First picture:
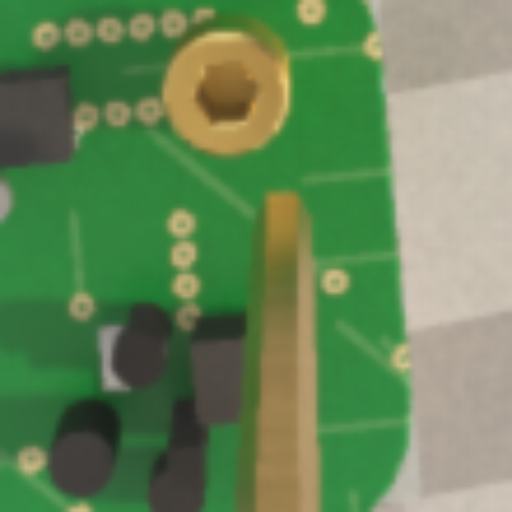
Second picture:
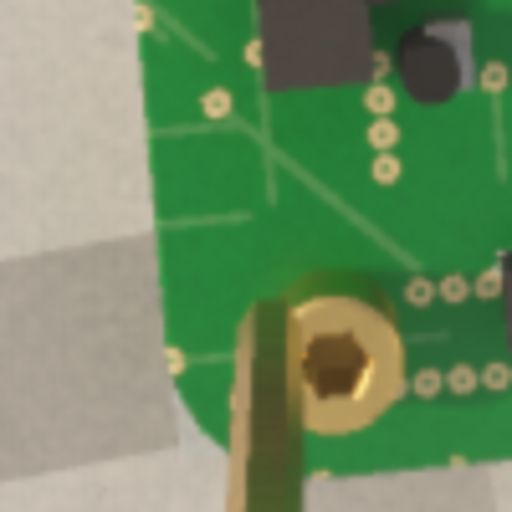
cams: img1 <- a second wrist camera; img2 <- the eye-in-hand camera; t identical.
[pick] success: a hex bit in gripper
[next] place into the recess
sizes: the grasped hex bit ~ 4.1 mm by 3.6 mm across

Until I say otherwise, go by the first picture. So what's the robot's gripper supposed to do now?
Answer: Roll the hex bit 6° counterclockwise, as seen from its tail end. Shift the hex bit 4.8 mm left and 5.9 mm towards the camera. Then slide it straight in.

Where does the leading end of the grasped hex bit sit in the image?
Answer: [282, 218]

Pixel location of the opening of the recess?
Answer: [226, 95]

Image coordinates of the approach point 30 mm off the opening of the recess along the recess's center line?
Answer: [205, 248]

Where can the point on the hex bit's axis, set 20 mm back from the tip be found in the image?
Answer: [280, 338]

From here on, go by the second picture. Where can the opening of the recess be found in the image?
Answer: [334, 367]

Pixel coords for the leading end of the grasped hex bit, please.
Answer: [270, 326]

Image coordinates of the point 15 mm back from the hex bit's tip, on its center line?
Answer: [267, 431]

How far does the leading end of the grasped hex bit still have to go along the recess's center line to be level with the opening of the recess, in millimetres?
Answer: 8.4 mm

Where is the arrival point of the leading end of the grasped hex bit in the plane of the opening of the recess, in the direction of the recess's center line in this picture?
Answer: [271, 278]

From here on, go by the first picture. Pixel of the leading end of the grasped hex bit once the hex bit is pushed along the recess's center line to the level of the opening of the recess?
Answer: [283, 177]
